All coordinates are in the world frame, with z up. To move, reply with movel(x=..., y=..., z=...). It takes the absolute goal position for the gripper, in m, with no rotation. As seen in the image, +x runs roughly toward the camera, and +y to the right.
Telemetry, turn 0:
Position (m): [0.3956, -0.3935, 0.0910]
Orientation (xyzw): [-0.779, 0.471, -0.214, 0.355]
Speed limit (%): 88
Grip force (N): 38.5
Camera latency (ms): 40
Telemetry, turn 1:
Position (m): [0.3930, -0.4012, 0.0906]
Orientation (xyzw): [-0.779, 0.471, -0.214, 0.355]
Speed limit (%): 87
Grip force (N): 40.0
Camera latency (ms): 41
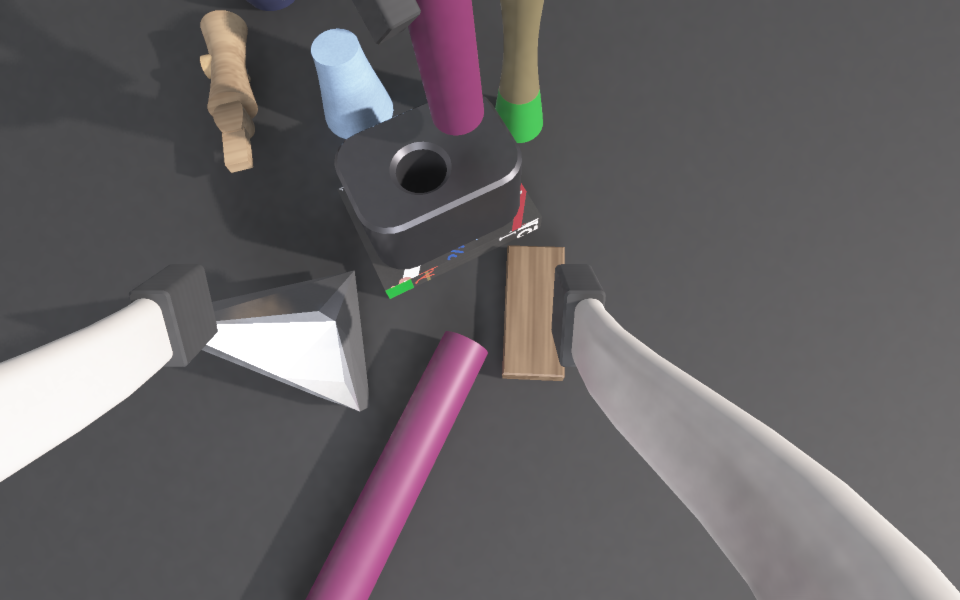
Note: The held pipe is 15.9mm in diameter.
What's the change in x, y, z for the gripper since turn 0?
[-0.0026, -0.0077, -0.0004]
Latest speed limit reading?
87%
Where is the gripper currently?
[0.3930, -0.4012, 0.0906]
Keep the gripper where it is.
movel(x=0.3930, y=-0.4012, z=0.0906)
